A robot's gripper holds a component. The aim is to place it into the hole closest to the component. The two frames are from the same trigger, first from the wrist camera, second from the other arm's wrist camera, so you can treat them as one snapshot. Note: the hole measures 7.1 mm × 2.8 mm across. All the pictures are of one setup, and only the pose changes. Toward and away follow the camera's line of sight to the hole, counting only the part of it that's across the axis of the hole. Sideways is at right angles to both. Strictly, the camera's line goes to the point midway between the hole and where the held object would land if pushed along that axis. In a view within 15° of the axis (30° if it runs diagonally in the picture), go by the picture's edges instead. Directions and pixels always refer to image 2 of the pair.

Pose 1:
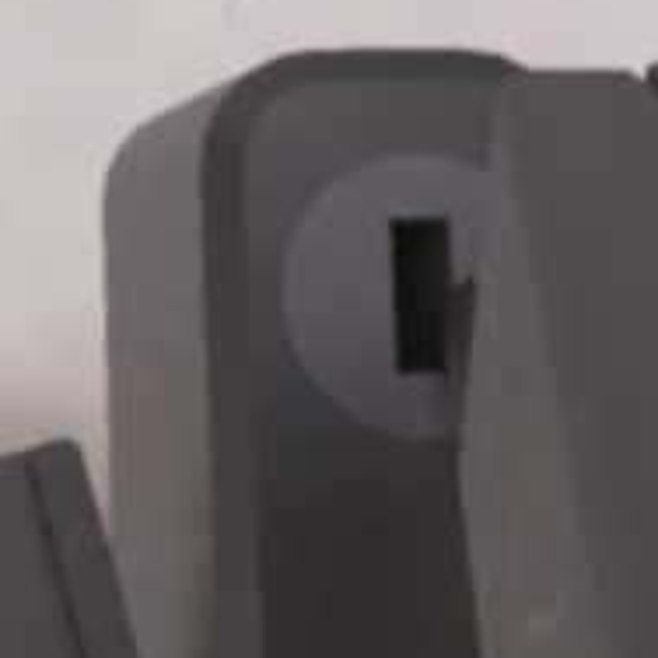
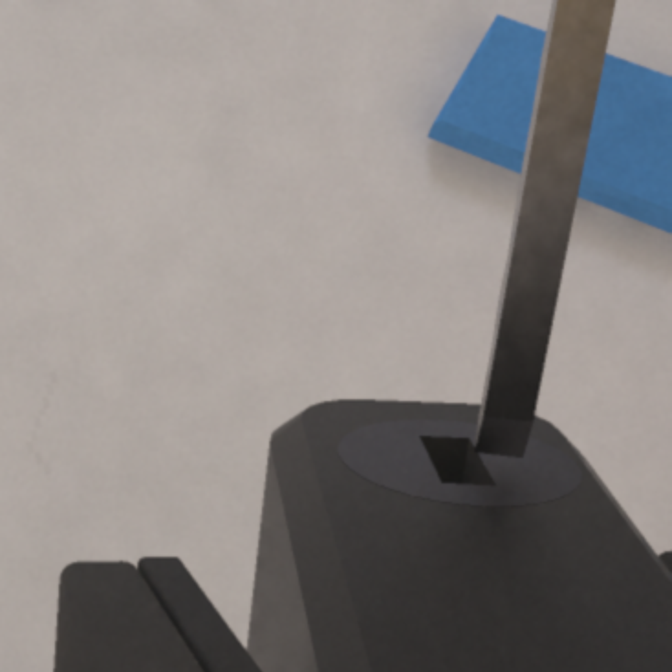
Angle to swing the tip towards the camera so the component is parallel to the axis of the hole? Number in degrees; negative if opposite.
0

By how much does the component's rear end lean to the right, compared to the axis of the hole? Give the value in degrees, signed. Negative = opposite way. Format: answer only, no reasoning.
0
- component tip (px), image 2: (498, 448)

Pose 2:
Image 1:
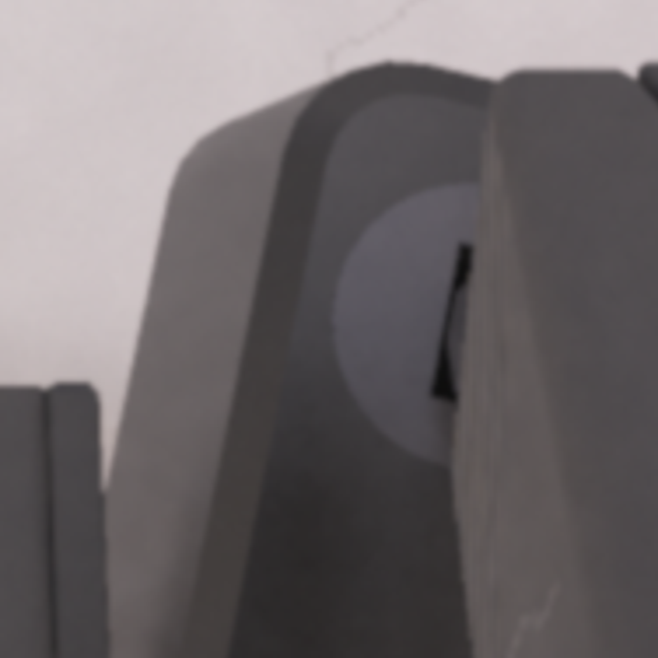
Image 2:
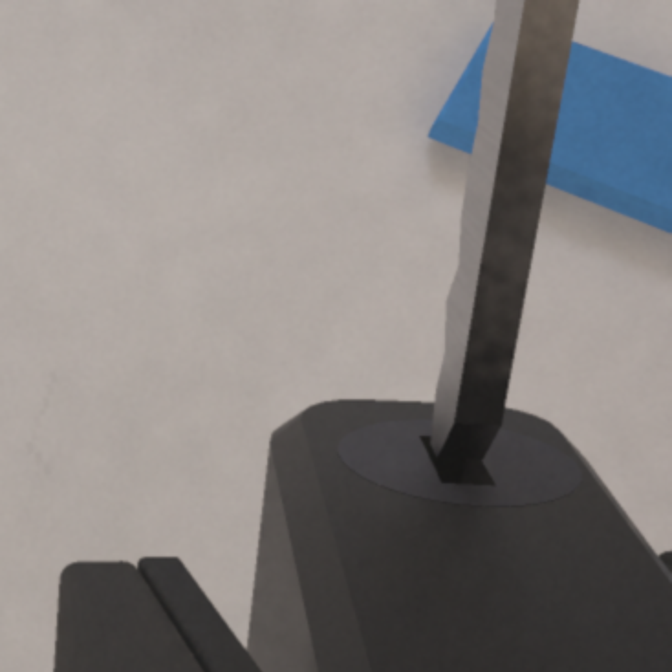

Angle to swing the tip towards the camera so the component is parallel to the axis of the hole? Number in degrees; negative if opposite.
0

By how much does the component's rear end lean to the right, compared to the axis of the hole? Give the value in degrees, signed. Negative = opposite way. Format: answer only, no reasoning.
0
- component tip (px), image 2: (456, 451)

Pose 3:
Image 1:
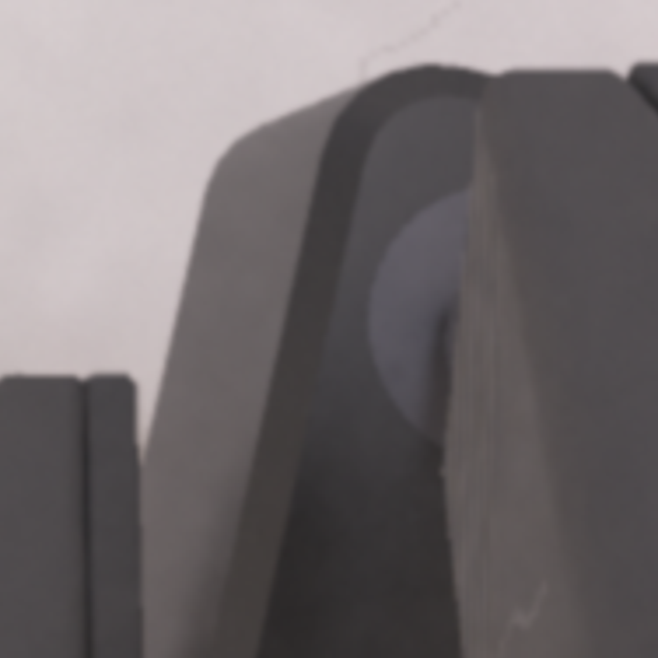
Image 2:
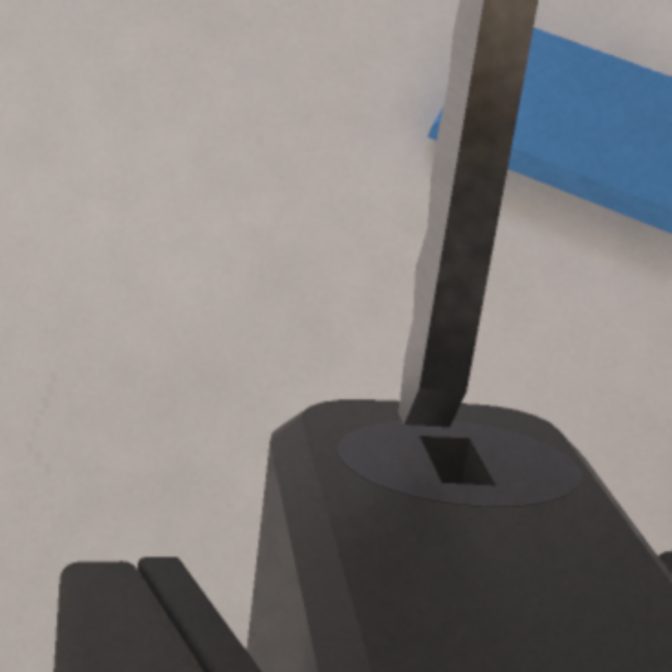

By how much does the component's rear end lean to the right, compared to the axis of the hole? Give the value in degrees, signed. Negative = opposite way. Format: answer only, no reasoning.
0
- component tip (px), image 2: (423, 419)
